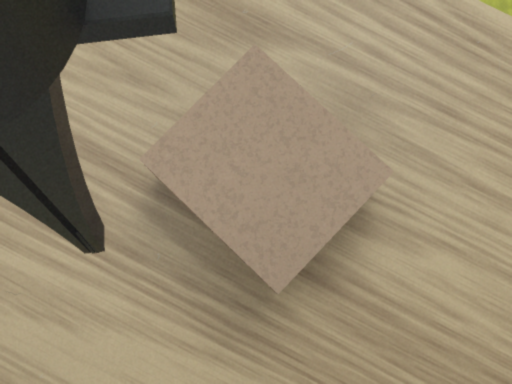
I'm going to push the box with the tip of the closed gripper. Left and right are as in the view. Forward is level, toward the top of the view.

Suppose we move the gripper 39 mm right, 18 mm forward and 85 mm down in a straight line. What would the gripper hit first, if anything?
Nothing
